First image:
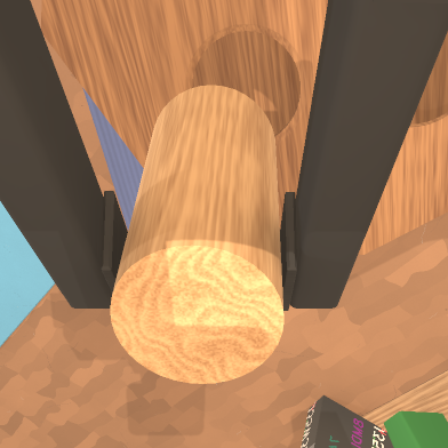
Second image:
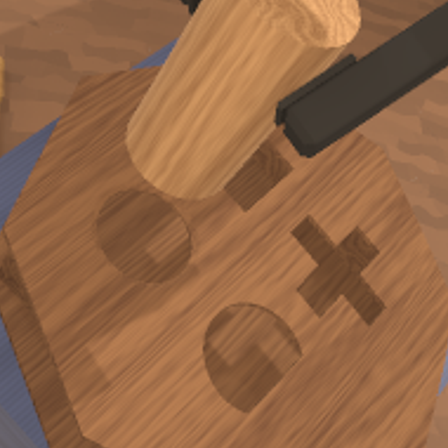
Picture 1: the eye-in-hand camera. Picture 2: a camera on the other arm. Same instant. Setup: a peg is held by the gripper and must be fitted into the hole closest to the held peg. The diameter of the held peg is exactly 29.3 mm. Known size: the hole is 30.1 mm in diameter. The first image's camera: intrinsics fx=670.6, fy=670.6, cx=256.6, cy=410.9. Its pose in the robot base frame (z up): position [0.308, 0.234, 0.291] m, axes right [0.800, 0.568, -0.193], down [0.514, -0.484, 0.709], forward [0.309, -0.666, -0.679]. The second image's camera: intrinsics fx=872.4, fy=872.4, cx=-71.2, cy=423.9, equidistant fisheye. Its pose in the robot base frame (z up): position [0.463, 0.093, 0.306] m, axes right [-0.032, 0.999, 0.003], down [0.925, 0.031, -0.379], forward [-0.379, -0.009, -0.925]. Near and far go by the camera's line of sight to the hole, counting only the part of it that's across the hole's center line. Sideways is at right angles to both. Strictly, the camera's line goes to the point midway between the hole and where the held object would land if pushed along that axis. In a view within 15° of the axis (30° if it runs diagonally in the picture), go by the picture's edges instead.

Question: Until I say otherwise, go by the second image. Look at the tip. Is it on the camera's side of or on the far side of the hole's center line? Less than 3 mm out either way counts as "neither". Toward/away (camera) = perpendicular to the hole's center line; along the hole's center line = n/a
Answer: neither
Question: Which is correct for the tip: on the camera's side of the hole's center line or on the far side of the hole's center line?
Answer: far side
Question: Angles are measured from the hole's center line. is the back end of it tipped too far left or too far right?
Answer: left
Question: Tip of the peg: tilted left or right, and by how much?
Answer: Right by 2°
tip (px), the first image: x=214, y=149
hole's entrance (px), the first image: x=246, y=92
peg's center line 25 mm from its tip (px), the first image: x=209, y=202
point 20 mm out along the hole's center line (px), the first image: x=247, y=120
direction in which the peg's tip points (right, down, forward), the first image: [0.00, -0.72, 0.70]
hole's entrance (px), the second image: x=146, y=233
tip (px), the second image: x=180, y=149
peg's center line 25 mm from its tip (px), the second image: x=218, y=96
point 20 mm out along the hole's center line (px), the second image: x=173, y=203
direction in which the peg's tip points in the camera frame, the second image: [-0.12, 0.23, 0.97]
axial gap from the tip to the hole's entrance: 37 mm
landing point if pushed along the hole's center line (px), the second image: x=129, y=211
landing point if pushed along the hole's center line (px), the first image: x=216, y=93
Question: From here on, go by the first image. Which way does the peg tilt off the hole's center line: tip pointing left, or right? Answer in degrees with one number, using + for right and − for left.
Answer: +1
